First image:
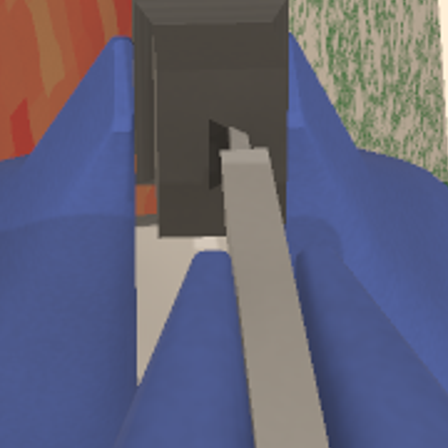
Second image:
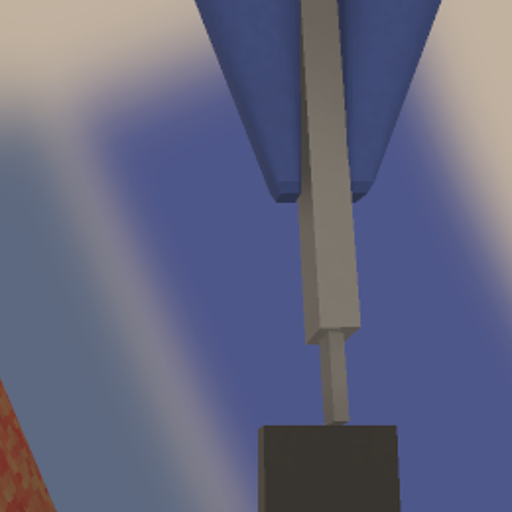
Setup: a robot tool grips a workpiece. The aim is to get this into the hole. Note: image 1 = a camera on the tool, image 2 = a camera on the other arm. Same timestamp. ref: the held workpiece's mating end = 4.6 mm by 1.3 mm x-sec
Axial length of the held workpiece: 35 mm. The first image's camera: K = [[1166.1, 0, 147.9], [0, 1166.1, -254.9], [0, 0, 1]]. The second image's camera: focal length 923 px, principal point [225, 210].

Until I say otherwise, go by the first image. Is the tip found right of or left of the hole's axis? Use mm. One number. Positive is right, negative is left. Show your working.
Tip at [240, 155], hole at [221, 154]
Gap along the axis ≈ 0.3 mm
Pushed straight in, it lands at [239, 152]
Its miss has a component of 17.6 px right
Scale that way ≈ 14.04 px/mm
Offset = 17.6 / 14.04 = 1.3 mm
Final answer: 1.3
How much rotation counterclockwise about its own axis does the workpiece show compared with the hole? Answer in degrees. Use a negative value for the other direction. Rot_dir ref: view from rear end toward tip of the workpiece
3
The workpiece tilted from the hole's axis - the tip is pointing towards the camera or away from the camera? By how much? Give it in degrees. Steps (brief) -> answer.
Tip at [240, 155]
20 mm back along its center line: [267, 335]
If it were straight, that would be at [278, 351]
The difference has a component of 17.4 px towards the camera
At about 16.34 px/mm, that's 17.4 / 16.34 = 1.1 mm
Its rear end leans asin(1.1 / 20) = 3° that way, so its tip points away from the camera
Final answer: Away, 3°
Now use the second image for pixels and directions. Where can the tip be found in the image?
[337, 423]
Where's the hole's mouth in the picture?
[321, 427]
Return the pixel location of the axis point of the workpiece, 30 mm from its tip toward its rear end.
[314, 66]
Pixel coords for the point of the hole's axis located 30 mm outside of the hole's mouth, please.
[311, 61]
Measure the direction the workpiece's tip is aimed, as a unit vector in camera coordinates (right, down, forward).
[0.03, 0.95, -0.30]
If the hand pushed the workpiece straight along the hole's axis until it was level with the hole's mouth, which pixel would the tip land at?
[337, 427]
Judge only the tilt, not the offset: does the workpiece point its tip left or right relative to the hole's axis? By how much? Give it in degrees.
Right, 2°
